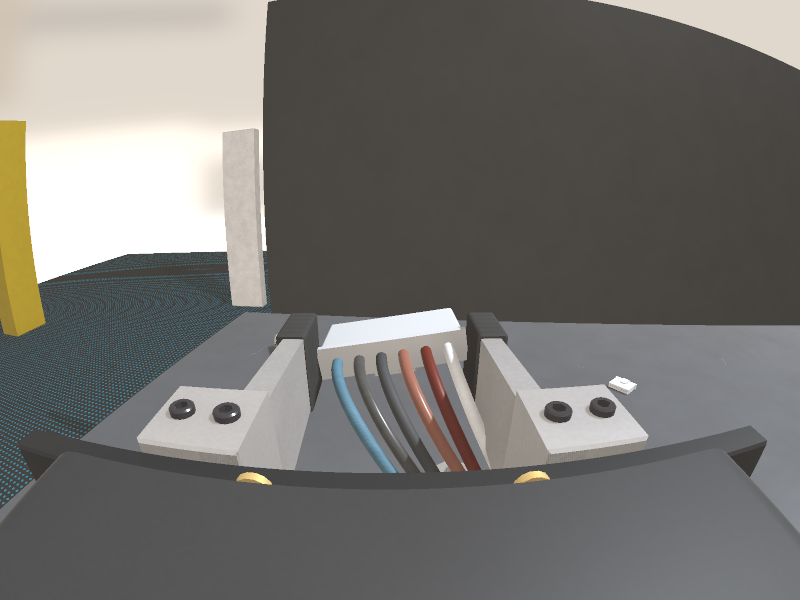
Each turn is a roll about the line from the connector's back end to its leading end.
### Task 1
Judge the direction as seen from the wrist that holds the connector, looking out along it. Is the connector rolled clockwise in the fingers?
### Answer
no
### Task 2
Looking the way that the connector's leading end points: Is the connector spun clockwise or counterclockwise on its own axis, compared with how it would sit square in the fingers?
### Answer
counterclockwise
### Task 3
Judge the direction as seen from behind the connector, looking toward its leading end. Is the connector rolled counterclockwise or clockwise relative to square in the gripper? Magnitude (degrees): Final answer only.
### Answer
counterclockwise, 8°
